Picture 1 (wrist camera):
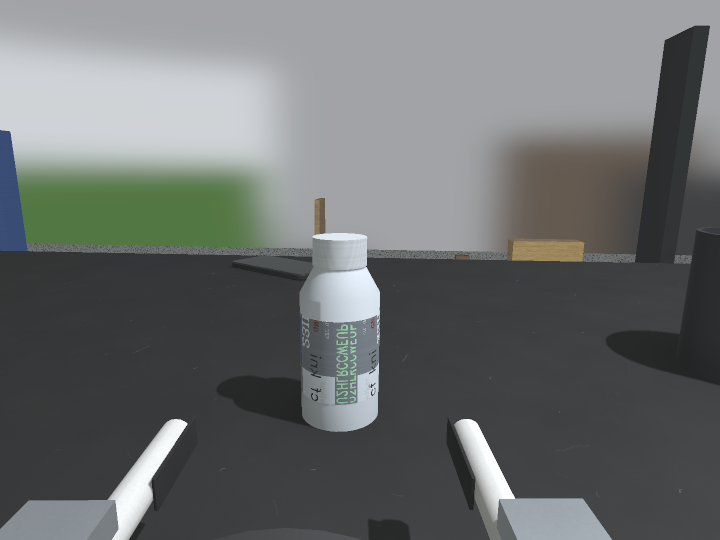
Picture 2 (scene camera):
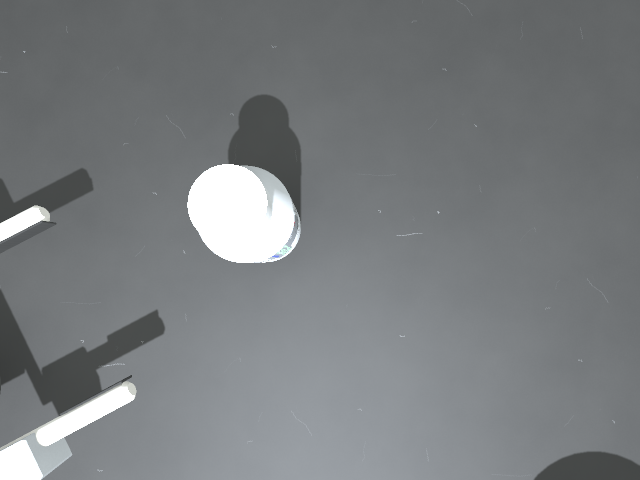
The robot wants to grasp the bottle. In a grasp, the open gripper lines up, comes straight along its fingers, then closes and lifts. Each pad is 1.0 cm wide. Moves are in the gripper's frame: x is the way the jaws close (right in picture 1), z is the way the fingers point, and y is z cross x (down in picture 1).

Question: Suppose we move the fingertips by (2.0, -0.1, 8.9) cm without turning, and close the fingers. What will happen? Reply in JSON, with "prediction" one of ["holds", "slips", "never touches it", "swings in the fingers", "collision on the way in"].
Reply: {"prediction": "holds"}

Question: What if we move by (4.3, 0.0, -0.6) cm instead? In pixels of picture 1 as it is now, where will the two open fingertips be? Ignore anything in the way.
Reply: (321, 440) and (579, 440)

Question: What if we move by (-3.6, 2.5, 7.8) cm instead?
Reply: (180, 390) and (345, 390)

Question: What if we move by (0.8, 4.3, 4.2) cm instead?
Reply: (251, 464) and (440, 464)

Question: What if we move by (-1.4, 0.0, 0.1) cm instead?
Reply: (155, 428) and (404, 427)
